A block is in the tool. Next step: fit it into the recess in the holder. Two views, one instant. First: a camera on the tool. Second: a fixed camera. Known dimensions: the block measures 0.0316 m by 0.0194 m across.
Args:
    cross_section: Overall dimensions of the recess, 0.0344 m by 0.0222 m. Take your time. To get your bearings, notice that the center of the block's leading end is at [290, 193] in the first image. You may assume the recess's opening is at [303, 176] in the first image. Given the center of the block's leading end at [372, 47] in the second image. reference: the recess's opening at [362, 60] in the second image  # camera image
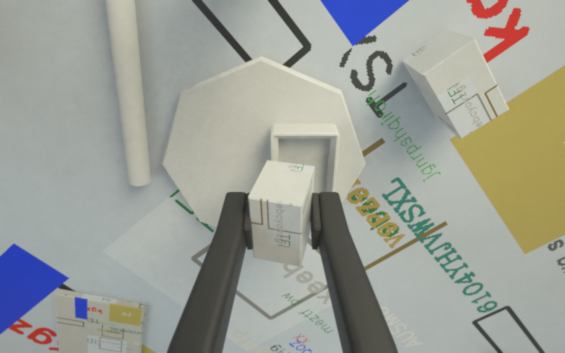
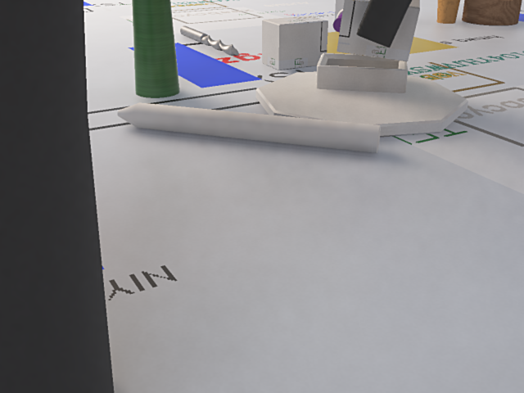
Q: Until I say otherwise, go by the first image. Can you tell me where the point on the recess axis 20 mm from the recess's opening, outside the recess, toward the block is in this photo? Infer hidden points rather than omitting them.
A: [306, 202]
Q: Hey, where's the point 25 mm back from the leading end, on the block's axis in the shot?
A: [275, 234]
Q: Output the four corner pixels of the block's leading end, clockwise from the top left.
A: [268, 160], [313, 166], [311, 223], [271, 216]
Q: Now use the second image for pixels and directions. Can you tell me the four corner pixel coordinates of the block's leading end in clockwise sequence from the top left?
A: [341, 34], [406, 43], [406, 61], [337, 52]
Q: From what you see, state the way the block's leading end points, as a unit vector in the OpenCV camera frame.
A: [-0.06, 0.76, 0.64]
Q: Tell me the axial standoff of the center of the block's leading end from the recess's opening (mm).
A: 7.4 mm
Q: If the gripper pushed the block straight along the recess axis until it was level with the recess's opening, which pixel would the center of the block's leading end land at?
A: [371, 63]
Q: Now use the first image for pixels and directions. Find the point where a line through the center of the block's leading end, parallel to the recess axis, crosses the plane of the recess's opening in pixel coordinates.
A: [290, 184]
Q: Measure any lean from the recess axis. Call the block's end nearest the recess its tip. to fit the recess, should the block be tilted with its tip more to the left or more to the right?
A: left
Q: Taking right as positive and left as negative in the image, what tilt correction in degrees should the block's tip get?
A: -15°
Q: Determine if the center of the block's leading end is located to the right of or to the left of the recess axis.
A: left
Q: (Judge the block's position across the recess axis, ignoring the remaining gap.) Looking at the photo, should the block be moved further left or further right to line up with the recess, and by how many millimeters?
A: Further right, 6.0 mm
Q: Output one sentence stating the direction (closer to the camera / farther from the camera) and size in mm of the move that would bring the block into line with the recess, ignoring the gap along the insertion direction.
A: Move it 3.6 mm closer to the camera.
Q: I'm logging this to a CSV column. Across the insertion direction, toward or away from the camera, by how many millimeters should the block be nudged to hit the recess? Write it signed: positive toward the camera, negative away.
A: 3.6
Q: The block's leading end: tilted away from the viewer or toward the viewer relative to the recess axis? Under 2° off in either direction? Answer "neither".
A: toward
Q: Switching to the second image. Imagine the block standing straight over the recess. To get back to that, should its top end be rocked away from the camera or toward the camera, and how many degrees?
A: Away from the camera, 14 degrees.
